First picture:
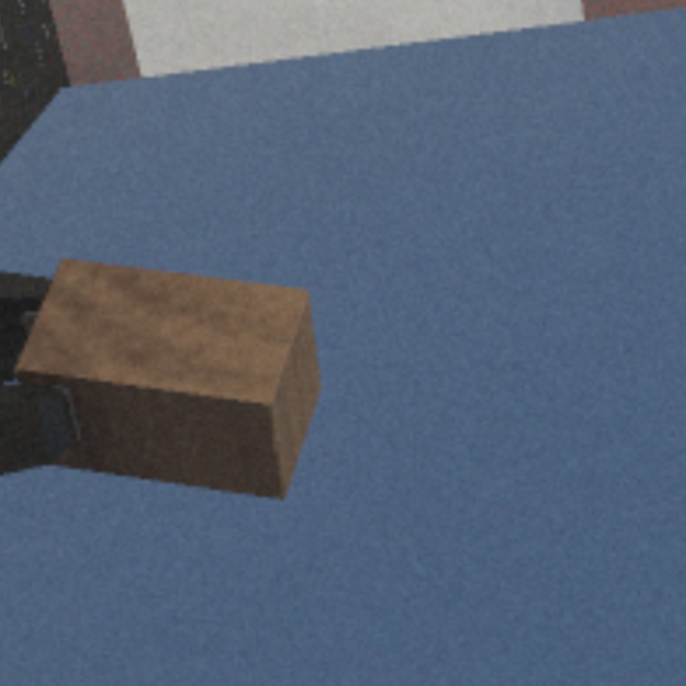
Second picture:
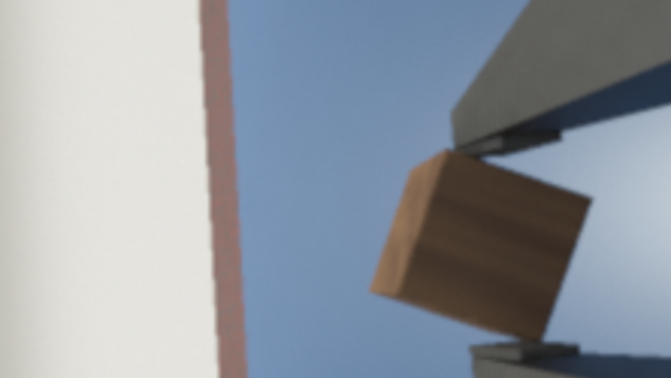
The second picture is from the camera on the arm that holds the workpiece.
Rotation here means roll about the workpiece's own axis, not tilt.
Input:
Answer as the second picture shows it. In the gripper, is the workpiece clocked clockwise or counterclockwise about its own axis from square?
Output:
Clockwise
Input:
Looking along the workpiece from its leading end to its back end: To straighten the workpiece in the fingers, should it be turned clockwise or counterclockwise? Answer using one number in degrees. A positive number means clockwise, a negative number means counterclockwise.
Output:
+24
